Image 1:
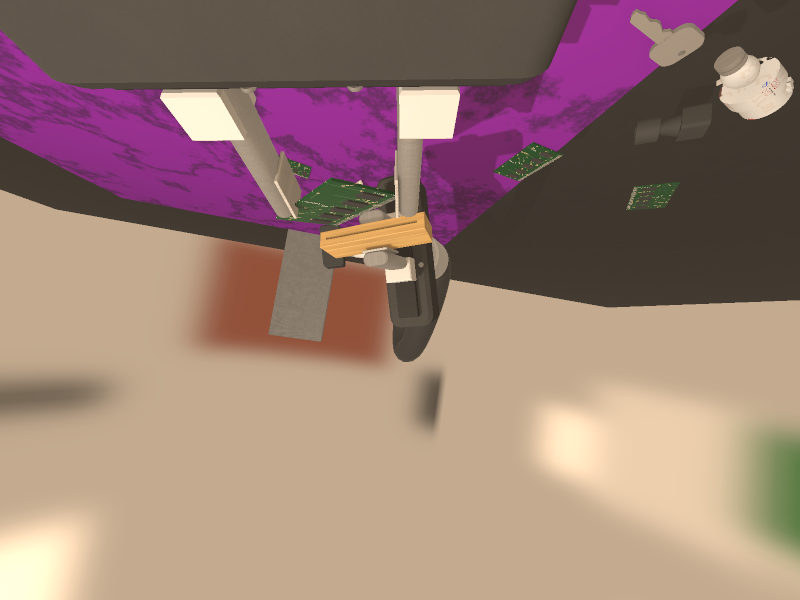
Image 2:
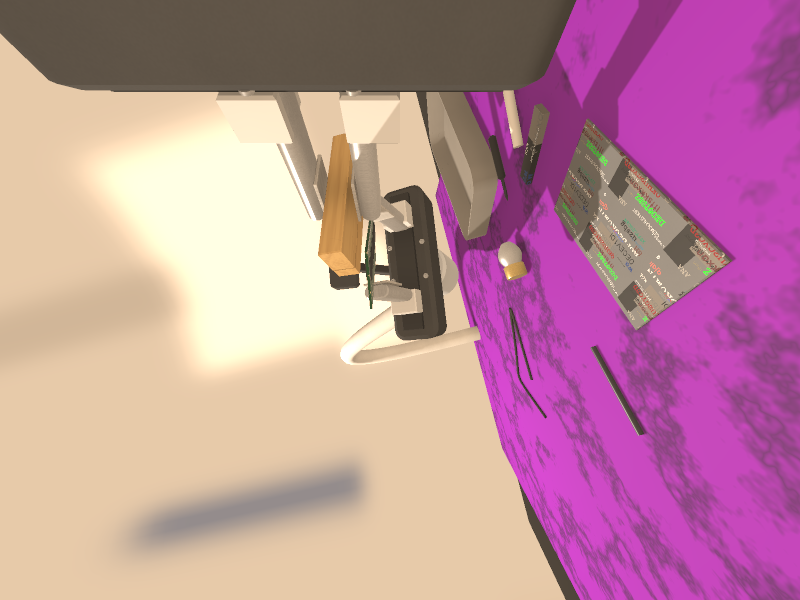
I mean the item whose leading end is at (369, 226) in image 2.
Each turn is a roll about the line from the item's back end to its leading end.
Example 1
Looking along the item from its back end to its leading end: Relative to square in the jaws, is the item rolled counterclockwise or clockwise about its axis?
counterclockwise
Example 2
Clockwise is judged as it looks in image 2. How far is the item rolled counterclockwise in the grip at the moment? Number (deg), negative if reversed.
-6
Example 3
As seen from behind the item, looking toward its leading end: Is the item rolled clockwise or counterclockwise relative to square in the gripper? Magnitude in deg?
counterclockwise, 6°
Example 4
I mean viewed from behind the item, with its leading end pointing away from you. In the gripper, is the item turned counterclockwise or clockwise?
counterclockwise
